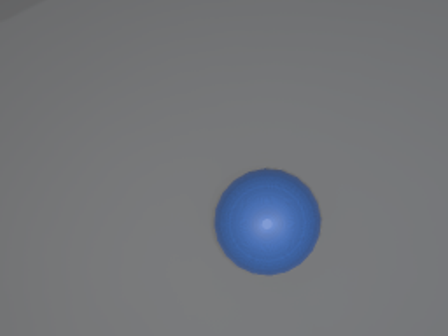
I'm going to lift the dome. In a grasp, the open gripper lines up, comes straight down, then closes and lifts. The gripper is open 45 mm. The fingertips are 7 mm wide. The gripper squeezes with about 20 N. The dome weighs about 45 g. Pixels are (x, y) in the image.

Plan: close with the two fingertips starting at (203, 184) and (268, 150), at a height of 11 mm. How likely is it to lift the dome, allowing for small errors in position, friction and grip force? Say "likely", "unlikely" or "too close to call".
unlikely
